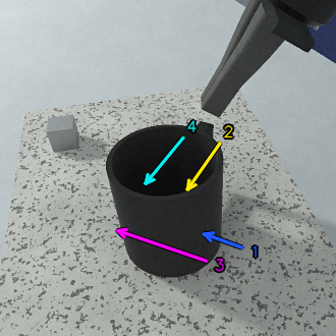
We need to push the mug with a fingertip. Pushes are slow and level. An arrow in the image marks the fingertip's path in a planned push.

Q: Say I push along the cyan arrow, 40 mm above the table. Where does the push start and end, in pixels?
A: From (183, 137) to (145, 183)

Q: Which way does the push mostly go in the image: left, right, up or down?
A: down

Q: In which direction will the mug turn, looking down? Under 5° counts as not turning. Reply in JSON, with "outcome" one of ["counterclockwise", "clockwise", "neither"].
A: {"outcome": "counterclockwise"}
